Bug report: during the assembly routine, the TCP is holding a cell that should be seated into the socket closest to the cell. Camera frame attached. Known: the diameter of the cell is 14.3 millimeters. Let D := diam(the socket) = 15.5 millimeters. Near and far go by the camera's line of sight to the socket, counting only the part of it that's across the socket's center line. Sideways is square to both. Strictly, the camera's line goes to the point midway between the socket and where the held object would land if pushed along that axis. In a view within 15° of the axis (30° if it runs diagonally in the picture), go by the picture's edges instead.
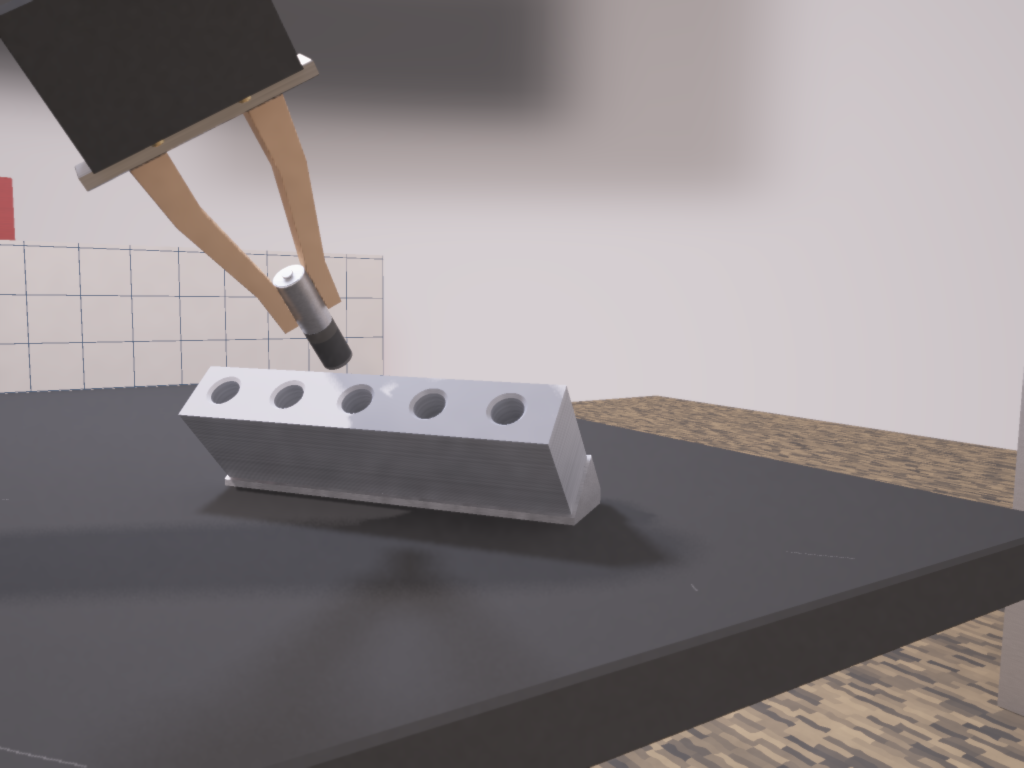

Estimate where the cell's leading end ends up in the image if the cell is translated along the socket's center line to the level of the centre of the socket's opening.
[356, 391]
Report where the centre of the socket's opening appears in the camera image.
[355, 398]
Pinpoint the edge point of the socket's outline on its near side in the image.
[360, 408]
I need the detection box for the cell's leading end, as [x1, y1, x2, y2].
[323, 348, 352, 370]
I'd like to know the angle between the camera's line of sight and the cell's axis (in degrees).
53
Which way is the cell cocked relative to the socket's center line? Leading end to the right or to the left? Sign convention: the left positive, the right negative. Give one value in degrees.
-1
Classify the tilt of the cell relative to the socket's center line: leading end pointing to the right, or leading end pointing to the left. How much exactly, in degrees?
1° right
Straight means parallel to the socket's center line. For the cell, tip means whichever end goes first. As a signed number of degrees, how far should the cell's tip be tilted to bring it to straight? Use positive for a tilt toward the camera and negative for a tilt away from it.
-2°
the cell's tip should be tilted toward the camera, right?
no
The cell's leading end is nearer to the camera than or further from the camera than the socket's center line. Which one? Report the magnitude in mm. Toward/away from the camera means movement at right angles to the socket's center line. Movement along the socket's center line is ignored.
4 mm further
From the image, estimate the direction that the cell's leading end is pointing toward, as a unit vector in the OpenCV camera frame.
[0.27, 0.67, 0.69]
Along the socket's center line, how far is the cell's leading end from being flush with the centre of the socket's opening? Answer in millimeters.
23 mm
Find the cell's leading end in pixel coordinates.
[338, 359]
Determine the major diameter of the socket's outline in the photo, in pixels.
33
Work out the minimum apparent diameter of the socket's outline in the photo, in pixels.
22
